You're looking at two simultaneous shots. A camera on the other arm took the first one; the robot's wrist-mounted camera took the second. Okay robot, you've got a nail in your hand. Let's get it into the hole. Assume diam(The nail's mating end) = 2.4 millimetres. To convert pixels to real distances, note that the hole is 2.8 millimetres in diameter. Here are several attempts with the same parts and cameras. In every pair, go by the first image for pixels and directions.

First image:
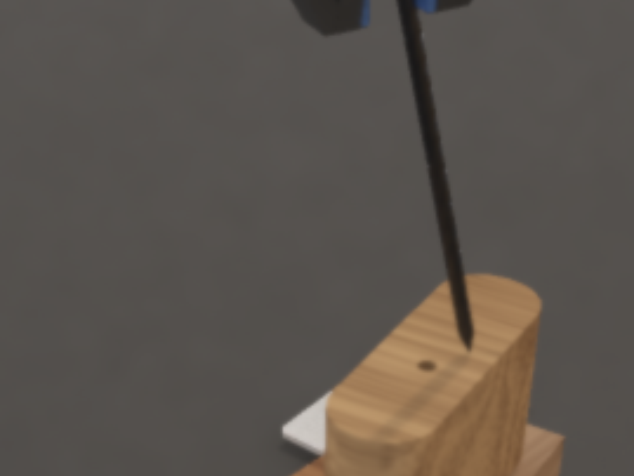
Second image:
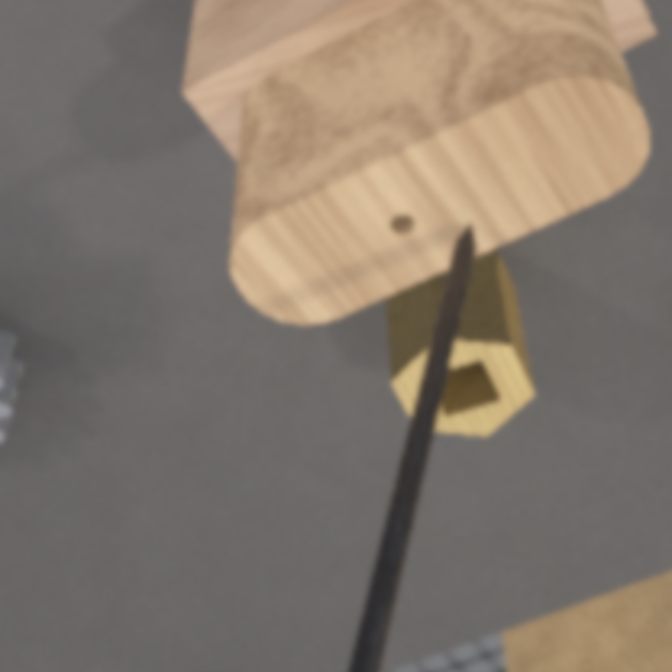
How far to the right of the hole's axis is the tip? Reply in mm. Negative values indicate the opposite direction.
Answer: 6.0
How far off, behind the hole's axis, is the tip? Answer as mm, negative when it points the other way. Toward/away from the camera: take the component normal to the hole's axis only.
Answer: 4.3
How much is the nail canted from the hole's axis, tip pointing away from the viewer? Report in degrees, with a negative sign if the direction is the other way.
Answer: 7.8
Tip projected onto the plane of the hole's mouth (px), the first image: [469, 352]
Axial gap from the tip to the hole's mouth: 0.2 mm

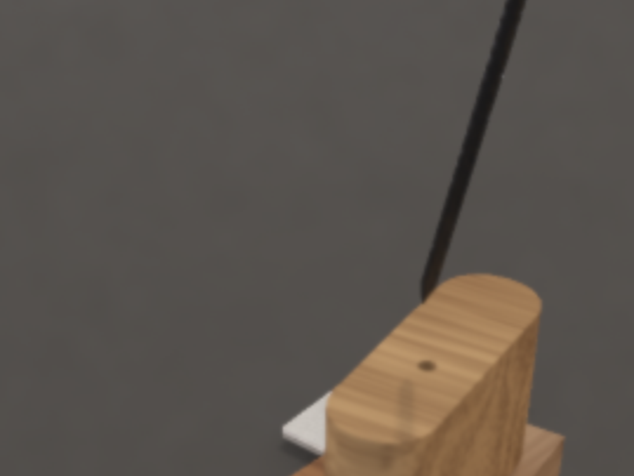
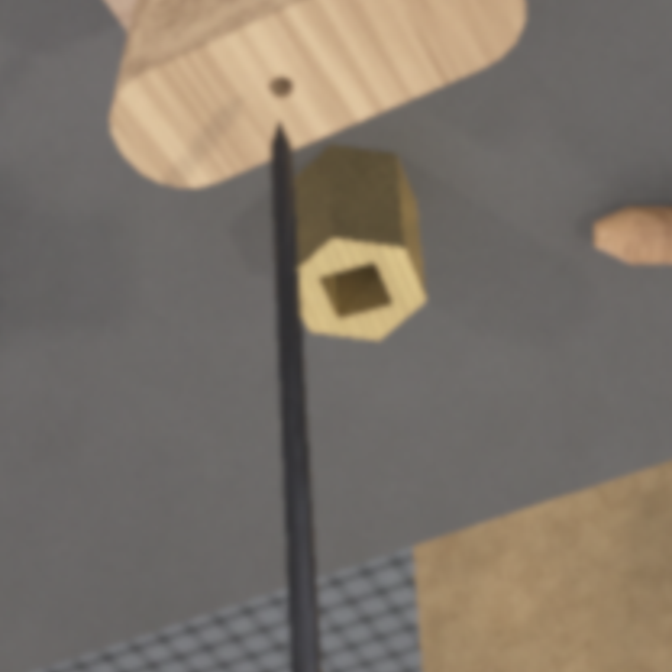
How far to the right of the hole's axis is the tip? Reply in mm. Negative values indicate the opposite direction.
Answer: -1.2
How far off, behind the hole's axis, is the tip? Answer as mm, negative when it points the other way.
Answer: 1.7
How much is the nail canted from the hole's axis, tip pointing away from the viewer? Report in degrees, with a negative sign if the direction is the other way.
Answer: 8.4
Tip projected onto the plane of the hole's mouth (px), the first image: [419, 358]
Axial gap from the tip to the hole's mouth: 9.6 mm

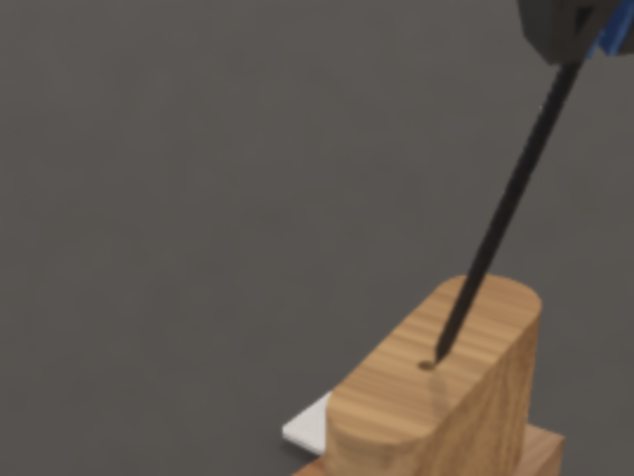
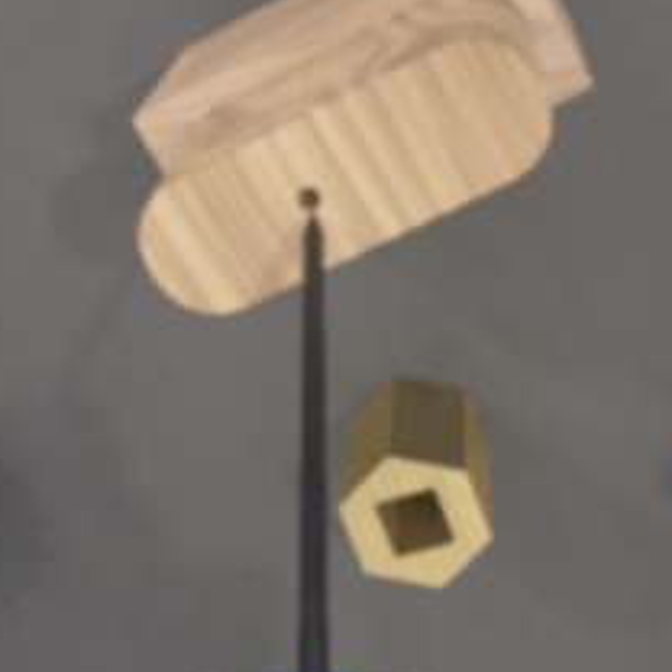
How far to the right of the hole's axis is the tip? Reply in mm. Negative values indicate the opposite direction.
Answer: 1.2
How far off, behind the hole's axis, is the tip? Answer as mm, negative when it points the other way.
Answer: -0.8
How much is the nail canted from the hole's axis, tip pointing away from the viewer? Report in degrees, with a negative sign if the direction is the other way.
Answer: 10.6
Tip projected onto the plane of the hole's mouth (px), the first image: [435, 369]
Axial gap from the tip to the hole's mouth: 0.7 mm
